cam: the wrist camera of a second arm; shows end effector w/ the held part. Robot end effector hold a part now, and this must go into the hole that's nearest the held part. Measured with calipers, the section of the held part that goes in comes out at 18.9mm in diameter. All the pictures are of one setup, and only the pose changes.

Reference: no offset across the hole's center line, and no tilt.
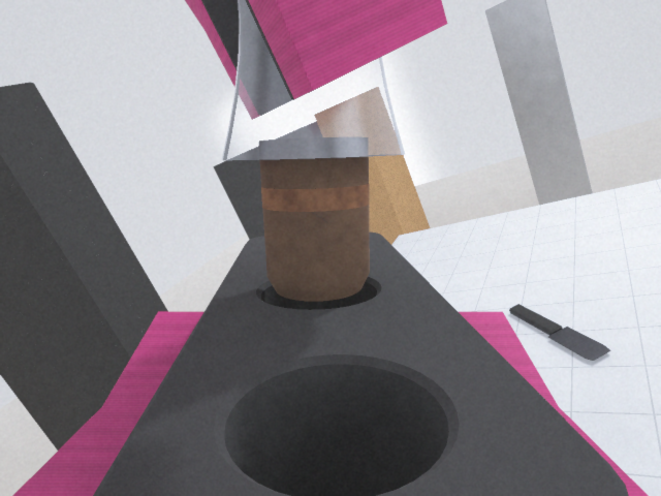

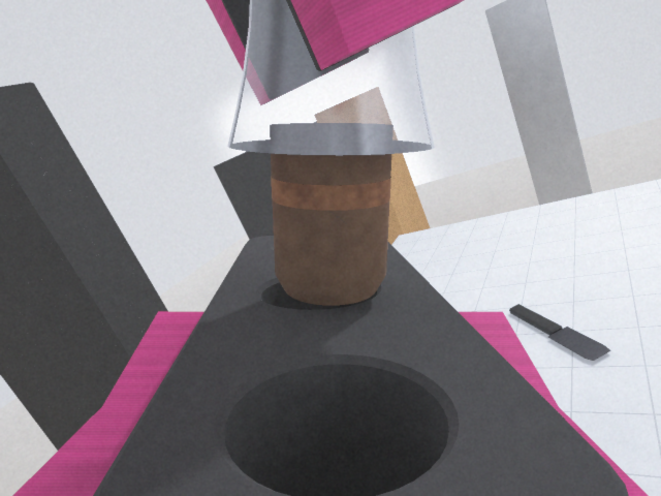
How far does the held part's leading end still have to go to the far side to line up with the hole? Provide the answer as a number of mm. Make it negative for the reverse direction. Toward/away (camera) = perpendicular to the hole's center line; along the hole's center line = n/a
5.8

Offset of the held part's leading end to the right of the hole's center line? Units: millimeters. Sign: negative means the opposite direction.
2.1

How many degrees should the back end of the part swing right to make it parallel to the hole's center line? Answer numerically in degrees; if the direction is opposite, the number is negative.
-1.8

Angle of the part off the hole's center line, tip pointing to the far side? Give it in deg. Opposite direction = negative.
5.5
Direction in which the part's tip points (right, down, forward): [0.00, 0.95, 0.31]
